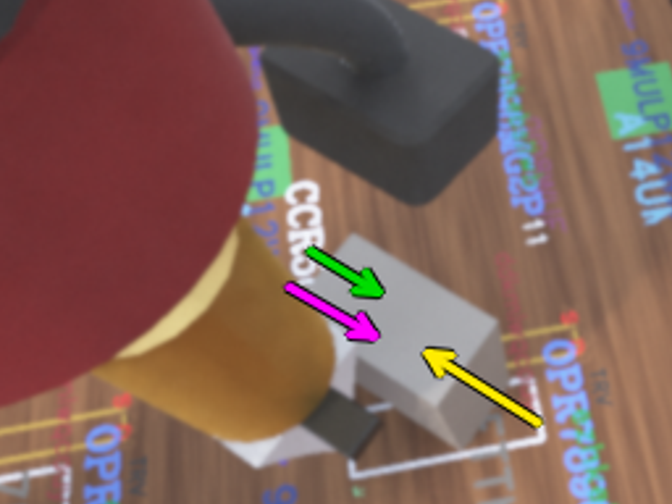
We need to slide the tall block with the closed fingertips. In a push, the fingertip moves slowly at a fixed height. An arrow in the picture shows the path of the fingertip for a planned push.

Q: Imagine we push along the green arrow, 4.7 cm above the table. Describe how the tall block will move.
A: It slides, and turns clockwise by about 10° (seen from above).
